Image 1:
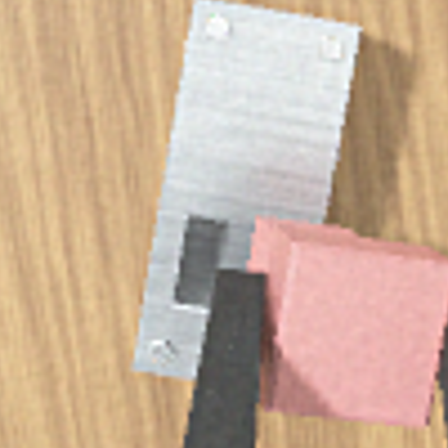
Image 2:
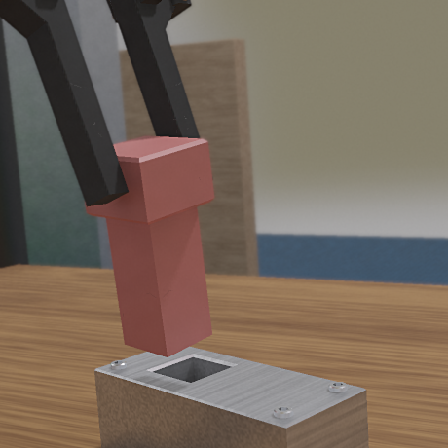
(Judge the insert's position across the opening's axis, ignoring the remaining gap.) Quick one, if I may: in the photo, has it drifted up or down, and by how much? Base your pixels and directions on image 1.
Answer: Up, 2.7 mm
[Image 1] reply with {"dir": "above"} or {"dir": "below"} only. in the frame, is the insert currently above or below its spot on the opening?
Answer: {"dir": "above"}
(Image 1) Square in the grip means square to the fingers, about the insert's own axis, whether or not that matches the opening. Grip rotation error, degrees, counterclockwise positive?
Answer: -4°
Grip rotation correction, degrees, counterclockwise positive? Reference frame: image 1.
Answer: +4°
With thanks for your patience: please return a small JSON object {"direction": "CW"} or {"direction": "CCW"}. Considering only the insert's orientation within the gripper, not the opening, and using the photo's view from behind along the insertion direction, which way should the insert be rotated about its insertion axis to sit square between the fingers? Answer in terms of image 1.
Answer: {"direction": "CCW"}
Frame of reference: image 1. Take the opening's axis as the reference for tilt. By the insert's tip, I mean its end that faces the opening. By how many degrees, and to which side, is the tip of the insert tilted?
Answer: 7° to the left
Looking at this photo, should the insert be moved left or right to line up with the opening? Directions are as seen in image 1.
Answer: It should be moved left.
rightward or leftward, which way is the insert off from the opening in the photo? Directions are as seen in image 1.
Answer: rightward
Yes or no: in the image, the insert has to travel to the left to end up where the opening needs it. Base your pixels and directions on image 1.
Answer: Yes
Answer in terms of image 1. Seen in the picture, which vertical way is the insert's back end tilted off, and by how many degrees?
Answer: Up, 2°
